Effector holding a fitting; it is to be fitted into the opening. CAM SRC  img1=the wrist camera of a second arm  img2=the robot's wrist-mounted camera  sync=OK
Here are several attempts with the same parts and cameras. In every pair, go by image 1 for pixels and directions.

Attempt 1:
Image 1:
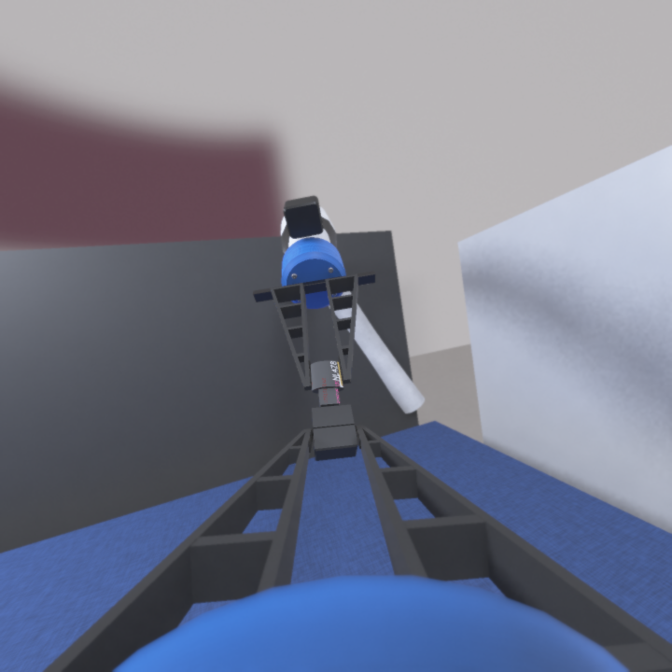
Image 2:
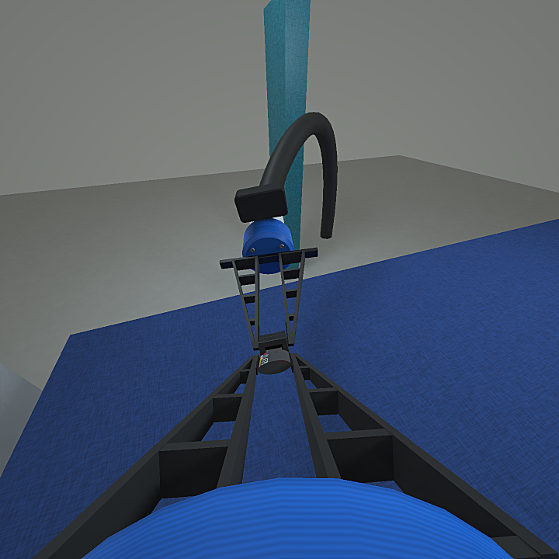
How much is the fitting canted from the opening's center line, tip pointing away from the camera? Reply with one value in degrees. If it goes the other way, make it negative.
0.1
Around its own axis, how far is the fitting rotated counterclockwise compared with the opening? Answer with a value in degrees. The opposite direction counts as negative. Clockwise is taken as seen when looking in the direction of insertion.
0.0
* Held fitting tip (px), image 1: (329, 405)
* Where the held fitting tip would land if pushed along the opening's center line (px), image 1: (330, 412)

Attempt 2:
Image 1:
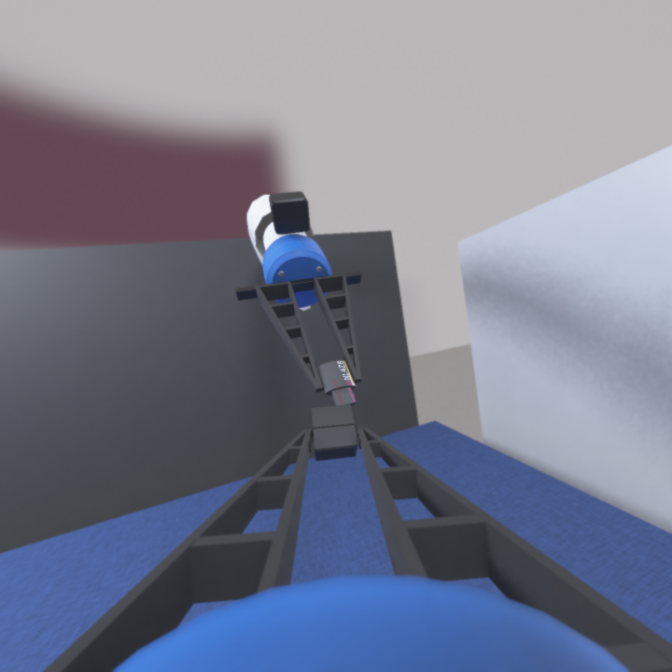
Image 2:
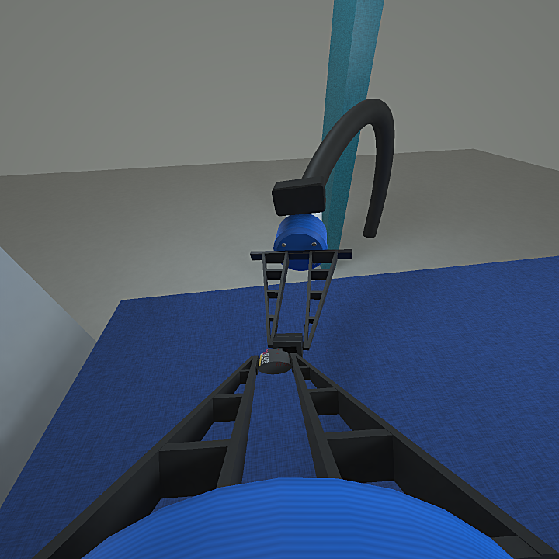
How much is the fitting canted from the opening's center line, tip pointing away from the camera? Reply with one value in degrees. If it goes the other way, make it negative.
1.7
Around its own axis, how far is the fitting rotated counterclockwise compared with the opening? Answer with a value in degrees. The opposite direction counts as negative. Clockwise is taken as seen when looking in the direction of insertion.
-0.8
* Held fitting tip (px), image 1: (346, 405)
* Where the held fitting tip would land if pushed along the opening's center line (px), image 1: (347, 409)

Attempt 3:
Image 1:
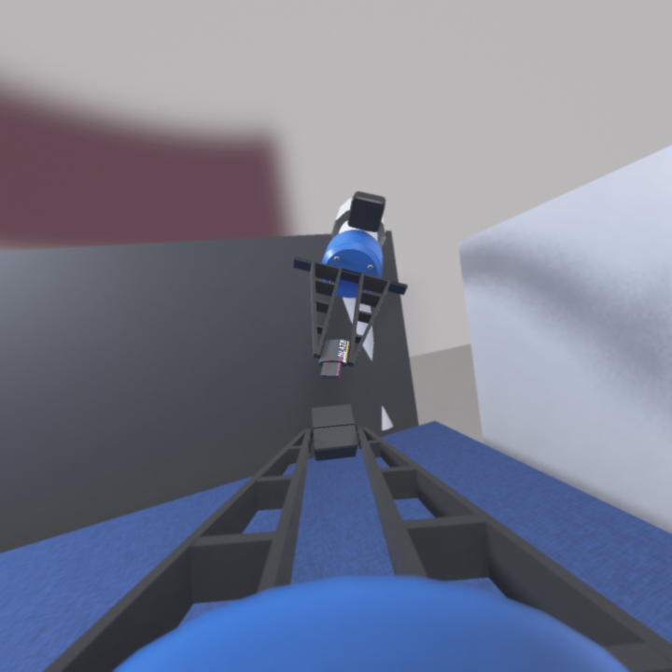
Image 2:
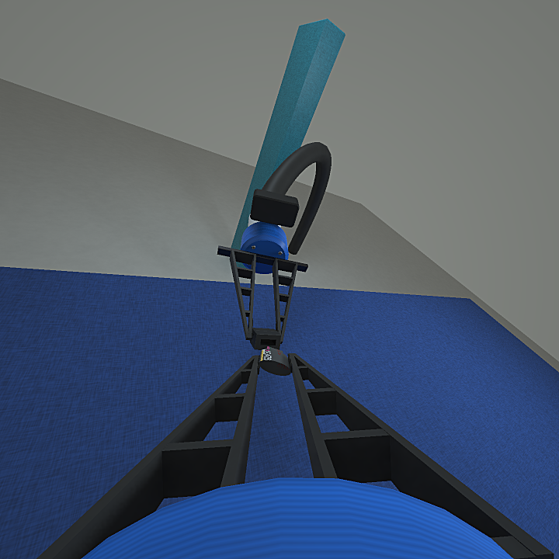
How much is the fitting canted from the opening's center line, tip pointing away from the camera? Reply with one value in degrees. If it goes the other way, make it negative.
-2.3
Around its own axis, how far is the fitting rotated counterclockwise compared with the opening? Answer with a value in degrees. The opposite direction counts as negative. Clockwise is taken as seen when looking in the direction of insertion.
-11.0
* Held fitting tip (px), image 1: (329, 377)
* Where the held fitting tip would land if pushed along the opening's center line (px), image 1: (334, 410)

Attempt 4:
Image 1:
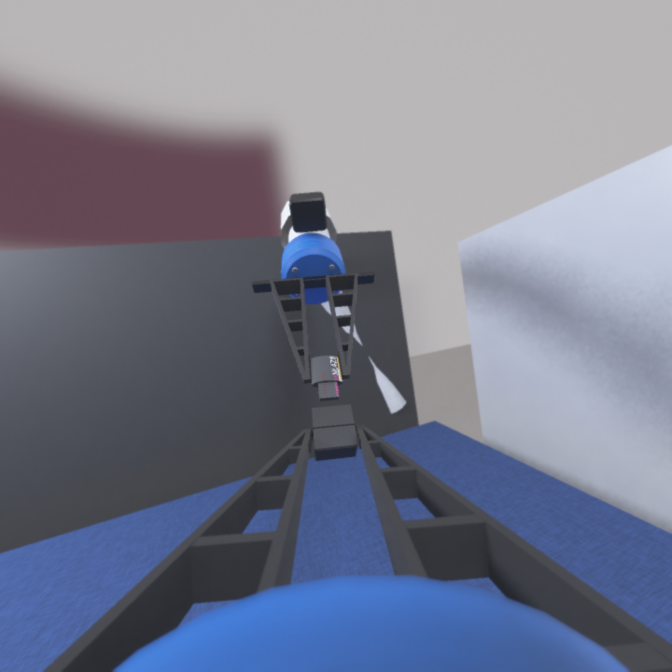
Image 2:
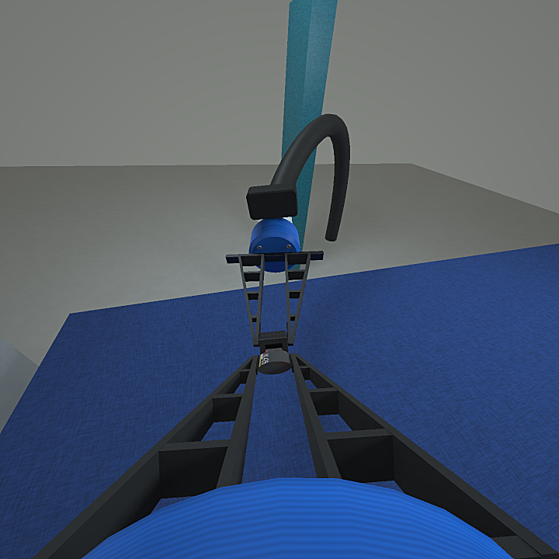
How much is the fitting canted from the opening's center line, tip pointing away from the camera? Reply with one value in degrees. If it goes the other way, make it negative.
0.0
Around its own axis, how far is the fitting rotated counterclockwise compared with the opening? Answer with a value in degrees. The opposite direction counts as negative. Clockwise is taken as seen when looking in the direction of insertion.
0.0
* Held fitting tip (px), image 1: (329, 398)
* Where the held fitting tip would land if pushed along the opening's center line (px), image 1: (331, 412)

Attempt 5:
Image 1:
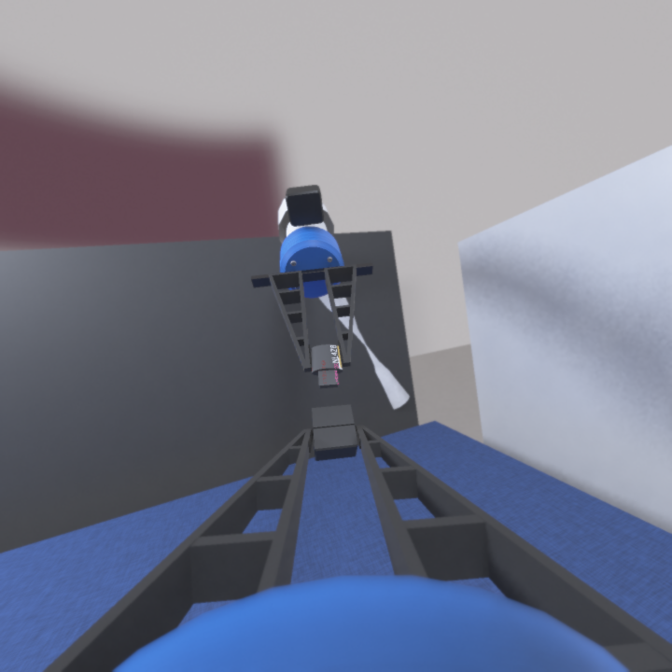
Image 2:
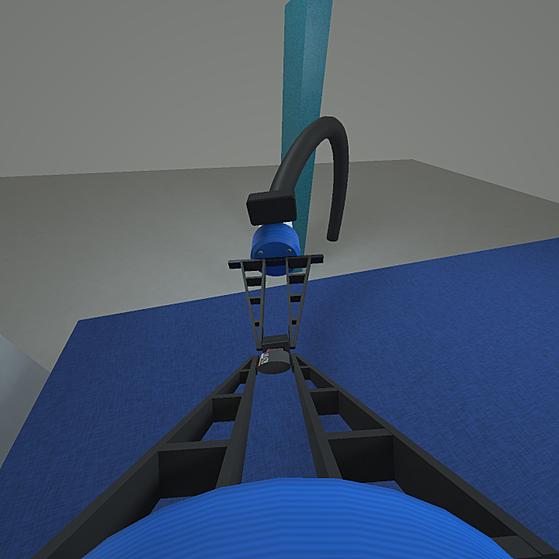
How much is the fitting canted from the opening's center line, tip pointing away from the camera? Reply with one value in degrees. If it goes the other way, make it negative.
0.2
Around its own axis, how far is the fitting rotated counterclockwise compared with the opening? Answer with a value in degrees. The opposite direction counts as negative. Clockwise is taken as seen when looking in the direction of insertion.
-2.3
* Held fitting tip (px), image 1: (328, 386)
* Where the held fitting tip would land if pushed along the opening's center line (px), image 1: (331, 407)
